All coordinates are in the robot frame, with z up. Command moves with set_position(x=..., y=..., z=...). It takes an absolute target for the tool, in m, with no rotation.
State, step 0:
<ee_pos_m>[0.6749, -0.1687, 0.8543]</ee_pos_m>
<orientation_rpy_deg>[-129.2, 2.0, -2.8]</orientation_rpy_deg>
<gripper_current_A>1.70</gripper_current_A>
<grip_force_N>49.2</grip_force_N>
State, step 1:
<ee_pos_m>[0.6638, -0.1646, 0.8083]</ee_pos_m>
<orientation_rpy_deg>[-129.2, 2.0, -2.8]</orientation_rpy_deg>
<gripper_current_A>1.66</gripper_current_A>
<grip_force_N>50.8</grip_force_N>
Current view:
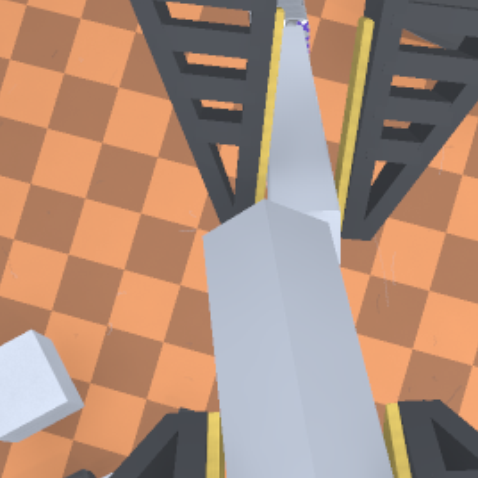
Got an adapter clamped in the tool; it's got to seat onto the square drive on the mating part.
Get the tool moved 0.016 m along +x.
set_position(x=0.6798, y=-0.1646, z=0.8083)
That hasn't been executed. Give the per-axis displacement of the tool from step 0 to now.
[-0.0111, 0.0041, -0.0460]
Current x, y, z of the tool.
[0.6638, -0.1646, 0.8083]
